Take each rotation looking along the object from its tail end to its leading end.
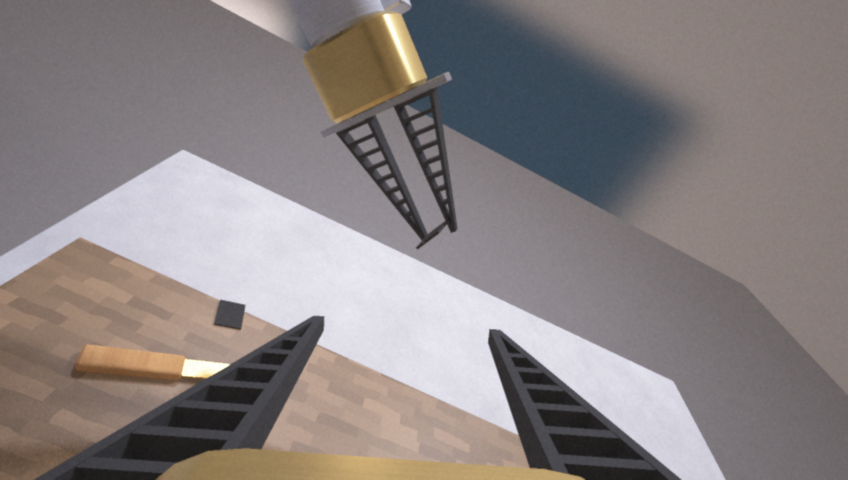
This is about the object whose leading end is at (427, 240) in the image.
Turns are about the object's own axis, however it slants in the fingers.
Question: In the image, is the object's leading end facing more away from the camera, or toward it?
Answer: toward

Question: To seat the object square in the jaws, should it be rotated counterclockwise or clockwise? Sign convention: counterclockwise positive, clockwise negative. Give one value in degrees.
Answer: 18
